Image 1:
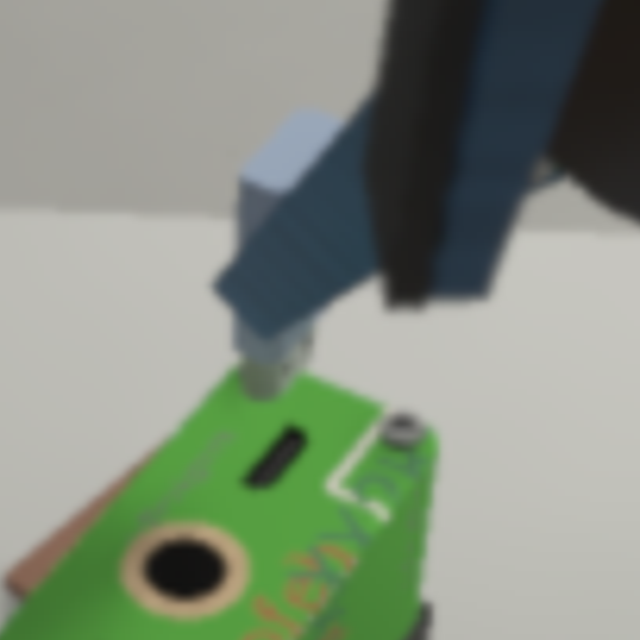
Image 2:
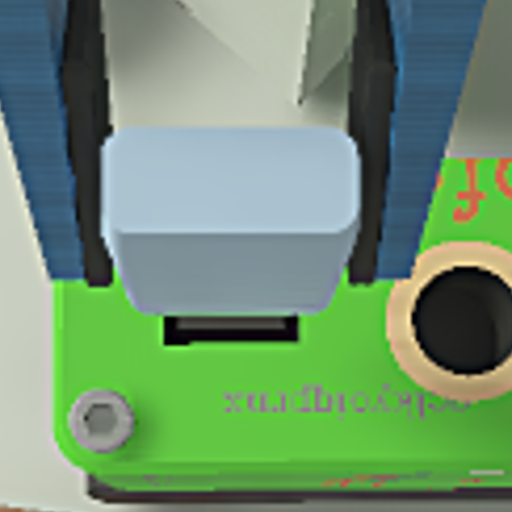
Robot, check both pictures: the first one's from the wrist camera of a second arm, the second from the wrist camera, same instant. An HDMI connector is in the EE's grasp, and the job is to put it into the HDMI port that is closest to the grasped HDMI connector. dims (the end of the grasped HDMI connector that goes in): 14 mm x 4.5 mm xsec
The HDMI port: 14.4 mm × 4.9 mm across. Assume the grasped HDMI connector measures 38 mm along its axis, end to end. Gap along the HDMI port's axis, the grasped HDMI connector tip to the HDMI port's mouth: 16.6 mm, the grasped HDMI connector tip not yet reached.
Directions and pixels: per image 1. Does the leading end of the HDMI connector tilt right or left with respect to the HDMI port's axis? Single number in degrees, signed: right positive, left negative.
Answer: 0.0
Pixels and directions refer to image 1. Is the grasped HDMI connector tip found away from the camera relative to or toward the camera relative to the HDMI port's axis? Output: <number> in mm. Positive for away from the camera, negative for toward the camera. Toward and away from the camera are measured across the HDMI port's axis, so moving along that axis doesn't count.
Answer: 0.1
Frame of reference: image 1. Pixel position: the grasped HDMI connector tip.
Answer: (281, 372)
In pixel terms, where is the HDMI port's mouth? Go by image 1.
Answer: (277, 459)
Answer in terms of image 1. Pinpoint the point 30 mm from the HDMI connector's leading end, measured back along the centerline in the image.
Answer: (290, 200)
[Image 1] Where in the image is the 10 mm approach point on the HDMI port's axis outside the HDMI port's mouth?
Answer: (280, 408)
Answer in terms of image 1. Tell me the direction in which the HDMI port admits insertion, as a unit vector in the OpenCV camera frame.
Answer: [0.03, 0.67, 0.74]
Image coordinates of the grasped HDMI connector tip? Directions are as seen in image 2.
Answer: (230, 292)
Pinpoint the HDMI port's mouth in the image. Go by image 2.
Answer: (231, 321)
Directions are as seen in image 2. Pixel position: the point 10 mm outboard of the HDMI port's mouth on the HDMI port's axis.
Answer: (231, 304)
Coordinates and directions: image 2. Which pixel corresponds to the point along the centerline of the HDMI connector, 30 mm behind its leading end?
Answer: (230, 211)
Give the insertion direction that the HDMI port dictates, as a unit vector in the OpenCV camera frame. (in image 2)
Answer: [-0.03, 0.09, 1.00]
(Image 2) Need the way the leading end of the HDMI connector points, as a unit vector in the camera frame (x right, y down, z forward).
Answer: [-0.03, 0.09, 1.00]
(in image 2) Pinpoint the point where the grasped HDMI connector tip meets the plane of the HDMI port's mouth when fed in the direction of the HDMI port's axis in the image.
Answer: (230, 322)
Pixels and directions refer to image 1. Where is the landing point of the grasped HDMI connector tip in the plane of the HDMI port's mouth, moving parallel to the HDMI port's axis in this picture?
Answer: (277, 458)
